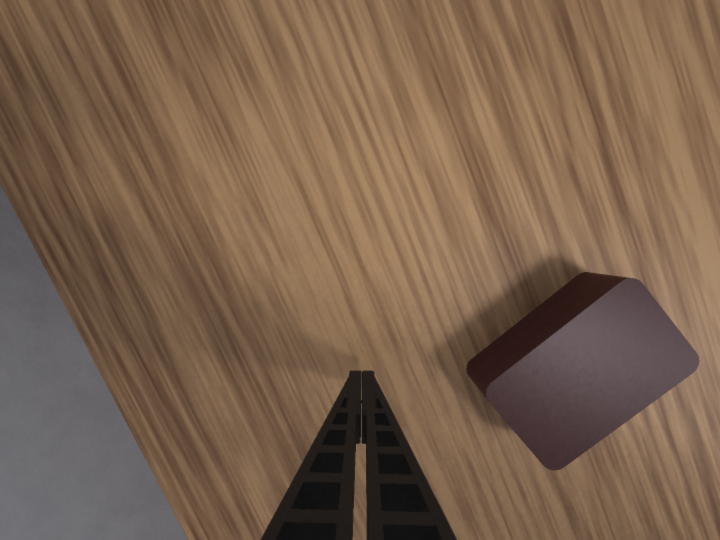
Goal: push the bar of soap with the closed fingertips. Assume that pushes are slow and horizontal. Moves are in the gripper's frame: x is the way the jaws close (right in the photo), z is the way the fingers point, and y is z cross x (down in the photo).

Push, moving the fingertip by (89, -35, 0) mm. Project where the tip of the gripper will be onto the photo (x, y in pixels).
(558, 311)

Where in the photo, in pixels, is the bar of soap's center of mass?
(571, 365)

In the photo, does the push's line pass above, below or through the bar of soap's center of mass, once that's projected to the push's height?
Above it

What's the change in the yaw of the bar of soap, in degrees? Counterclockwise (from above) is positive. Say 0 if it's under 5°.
-9
